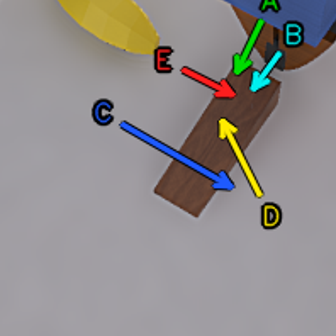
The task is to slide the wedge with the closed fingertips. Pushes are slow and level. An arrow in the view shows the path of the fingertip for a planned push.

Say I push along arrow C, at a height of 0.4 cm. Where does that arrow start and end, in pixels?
From (123, 124) to (230, 186)

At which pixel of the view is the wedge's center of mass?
(228, 125)

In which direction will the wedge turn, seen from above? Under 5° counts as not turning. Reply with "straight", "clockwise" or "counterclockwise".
counterclockwise
